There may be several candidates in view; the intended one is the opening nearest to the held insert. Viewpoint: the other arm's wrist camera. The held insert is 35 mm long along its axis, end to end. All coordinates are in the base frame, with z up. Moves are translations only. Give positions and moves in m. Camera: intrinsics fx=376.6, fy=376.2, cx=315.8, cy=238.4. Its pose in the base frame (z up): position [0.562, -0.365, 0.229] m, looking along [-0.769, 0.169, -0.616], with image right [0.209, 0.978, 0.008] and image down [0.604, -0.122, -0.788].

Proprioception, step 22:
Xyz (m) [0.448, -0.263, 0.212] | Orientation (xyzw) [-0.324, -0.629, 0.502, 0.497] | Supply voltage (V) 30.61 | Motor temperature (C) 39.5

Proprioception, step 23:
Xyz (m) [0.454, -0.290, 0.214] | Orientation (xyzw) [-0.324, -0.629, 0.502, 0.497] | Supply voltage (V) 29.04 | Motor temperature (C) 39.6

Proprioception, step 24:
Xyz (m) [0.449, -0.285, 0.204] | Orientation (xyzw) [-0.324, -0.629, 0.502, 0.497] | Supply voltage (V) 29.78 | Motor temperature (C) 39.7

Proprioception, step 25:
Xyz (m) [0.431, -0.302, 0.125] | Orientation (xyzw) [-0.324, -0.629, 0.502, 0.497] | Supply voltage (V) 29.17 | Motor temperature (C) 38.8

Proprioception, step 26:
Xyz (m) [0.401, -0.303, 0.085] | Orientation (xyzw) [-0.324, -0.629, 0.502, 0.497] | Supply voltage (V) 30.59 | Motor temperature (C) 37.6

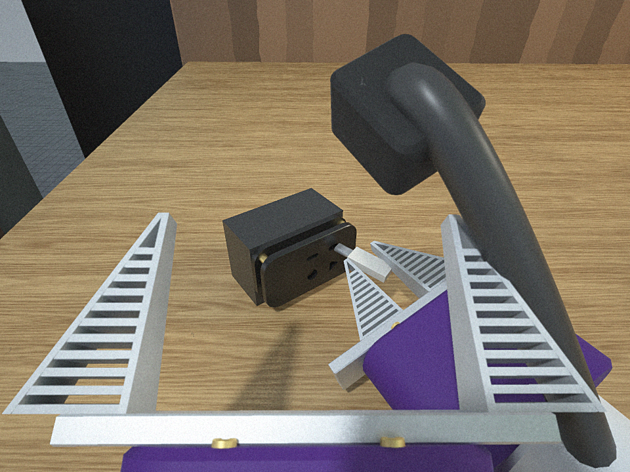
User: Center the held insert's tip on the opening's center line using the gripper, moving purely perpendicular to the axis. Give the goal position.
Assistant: [0.401, -0.304, 0.084]
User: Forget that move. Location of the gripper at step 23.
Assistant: [0.454, -0.290, 0.214]
